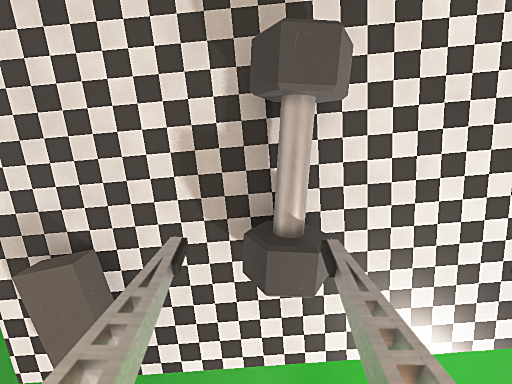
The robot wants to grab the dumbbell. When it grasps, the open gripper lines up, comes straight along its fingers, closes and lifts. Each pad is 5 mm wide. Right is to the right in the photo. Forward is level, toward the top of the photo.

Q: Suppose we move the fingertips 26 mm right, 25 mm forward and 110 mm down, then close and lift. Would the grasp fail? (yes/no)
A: no
